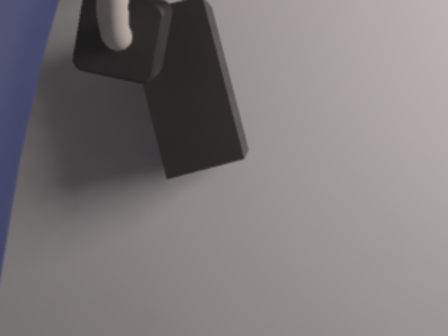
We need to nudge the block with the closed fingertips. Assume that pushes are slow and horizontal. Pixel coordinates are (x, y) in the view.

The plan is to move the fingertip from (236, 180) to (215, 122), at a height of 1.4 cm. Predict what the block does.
It slides along with almost no turn.
